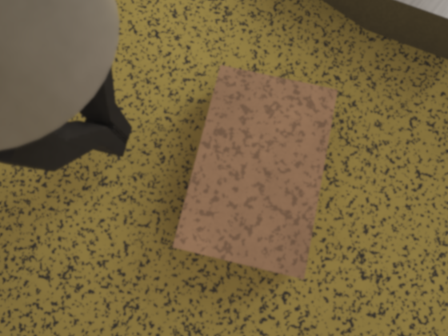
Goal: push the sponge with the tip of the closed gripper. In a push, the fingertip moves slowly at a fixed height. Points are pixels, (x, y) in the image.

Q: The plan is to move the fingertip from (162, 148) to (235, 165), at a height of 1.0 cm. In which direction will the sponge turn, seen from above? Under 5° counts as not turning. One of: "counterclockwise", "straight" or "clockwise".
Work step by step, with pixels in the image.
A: In the image, it goes mostly right.
The center of mass is at (257, 169).
The push's line passes through the center of mass.
Pushing right, through the center of mass, slides it with almost no turn.
Answer: straight
